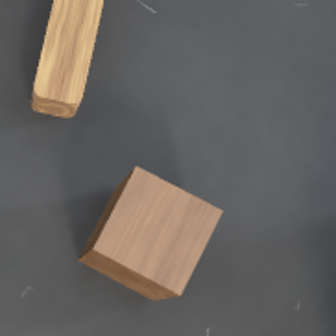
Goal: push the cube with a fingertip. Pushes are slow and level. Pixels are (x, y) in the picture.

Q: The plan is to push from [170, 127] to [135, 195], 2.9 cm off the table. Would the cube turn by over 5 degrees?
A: Yes.
